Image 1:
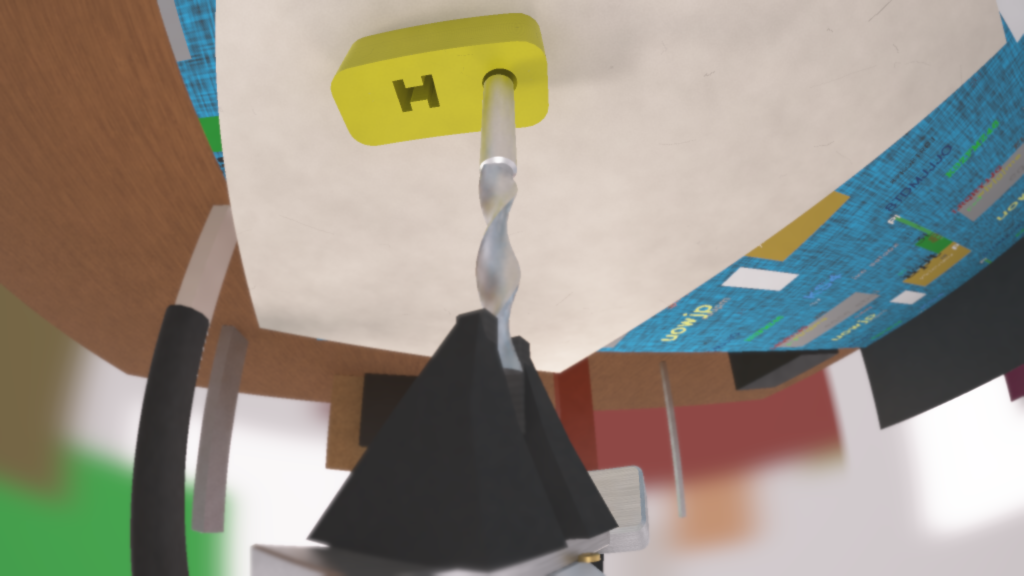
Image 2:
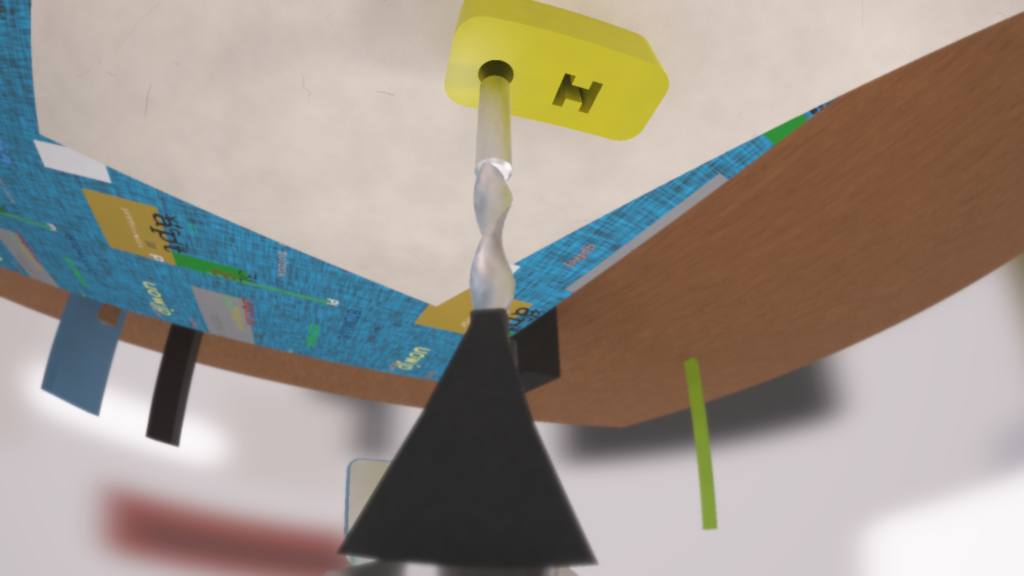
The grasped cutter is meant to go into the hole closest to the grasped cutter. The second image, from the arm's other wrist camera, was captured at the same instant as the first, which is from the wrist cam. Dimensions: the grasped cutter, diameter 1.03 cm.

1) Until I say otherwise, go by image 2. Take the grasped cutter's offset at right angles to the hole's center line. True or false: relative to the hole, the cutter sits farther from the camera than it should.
True
